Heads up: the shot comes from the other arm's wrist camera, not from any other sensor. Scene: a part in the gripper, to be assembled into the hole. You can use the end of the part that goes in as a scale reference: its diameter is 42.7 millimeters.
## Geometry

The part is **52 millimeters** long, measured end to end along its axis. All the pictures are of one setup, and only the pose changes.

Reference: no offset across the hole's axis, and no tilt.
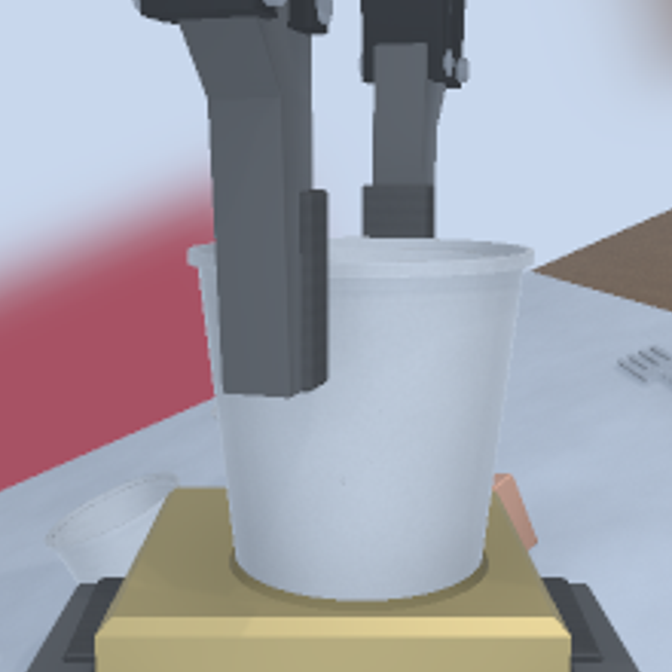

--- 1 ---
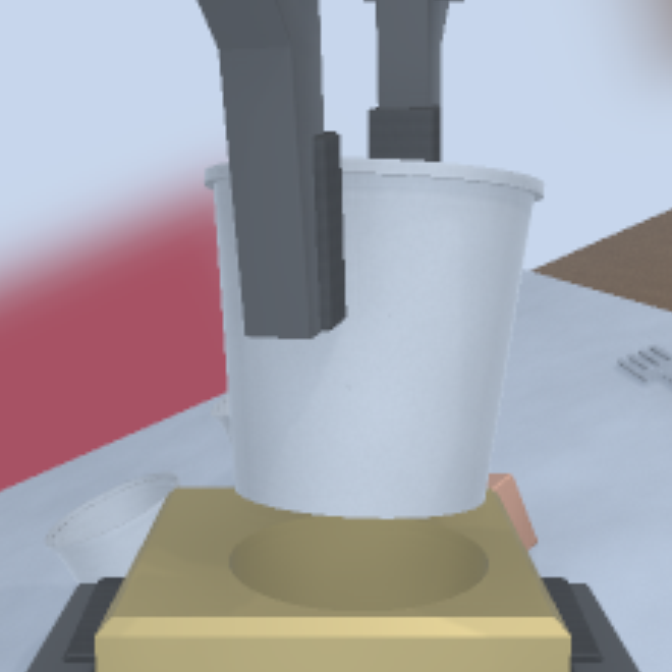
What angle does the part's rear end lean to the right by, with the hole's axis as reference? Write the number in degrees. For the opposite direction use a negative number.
2.1
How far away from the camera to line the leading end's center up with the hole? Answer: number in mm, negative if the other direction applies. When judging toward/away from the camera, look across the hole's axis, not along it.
-0.1
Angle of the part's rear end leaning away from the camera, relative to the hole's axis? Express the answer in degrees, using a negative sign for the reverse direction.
6.7
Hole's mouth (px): [358, 556]
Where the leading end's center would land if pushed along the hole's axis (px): [359, 556]

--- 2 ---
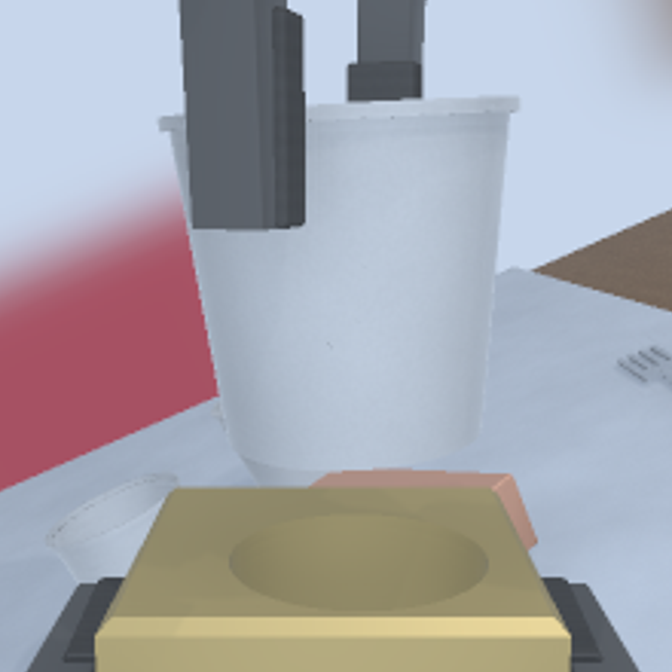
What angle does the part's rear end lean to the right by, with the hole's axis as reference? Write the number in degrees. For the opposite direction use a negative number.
-3.1
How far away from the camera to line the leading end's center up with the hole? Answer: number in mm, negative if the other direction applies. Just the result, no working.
-0.3
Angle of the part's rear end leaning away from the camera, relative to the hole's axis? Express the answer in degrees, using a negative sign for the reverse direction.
-2.2
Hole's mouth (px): [358, 556]
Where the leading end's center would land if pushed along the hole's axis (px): [353, 556]

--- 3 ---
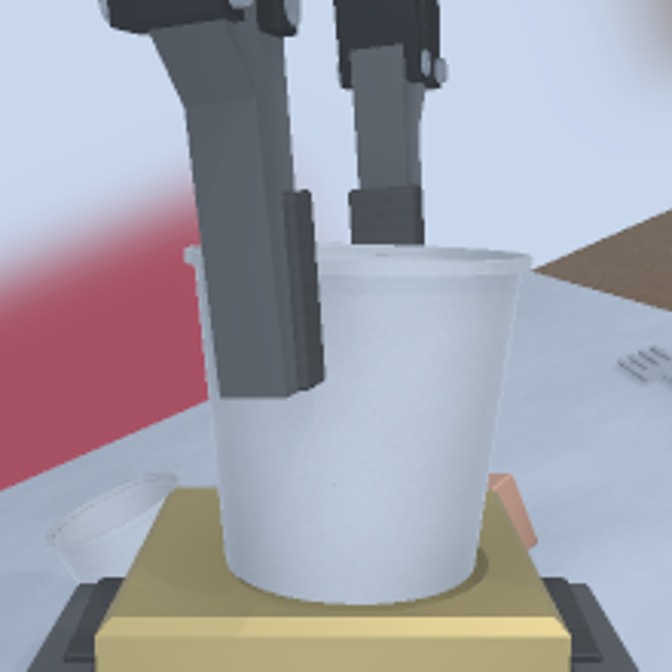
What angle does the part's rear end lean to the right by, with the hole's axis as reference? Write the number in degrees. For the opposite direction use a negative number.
1.2
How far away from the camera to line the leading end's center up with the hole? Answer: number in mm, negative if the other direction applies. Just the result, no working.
1.8
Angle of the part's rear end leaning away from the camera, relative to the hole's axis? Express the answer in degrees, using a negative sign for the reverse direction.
1.5
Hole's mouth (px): [358, 556]
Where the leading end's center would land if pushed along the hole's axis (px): [349, 560]

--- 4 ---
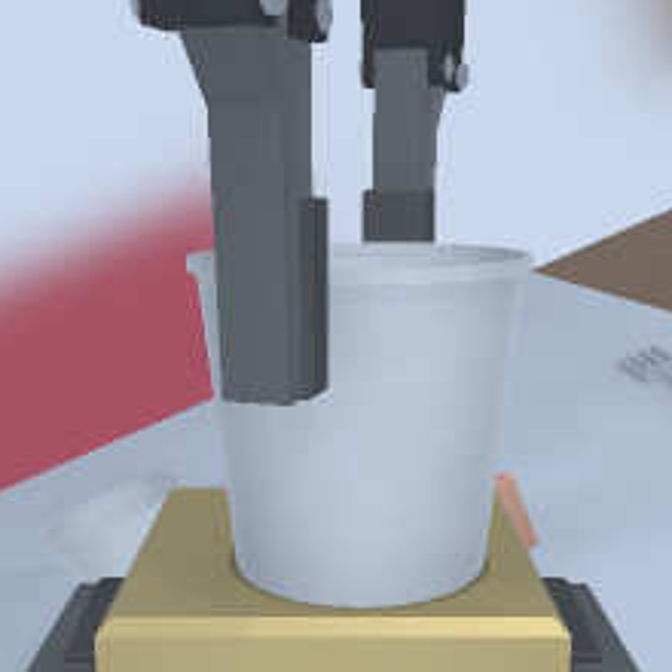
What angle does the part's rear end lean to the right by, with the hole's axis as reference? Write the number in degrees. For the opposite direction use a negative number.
-0.5
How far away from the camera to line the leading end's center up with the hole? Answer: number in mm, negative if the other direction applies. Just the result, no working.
0.5
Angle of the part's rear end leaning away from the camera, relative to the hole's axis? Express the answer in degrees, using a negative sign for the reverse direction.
0.0
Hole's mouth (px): [358, 556]
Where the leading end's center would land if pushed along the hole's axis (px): [360, 557]
